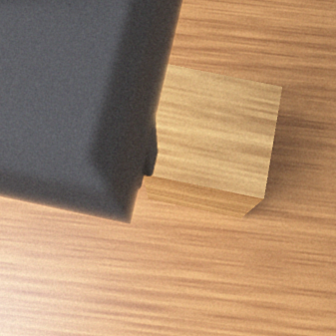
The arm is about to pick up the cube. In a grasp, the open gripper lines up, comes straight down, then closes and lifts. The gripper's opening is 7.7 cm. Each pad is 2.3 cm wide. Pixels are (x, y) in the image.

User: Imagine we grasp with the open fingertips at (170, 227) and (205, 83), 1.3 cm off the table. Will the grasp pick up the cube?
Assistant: Yes
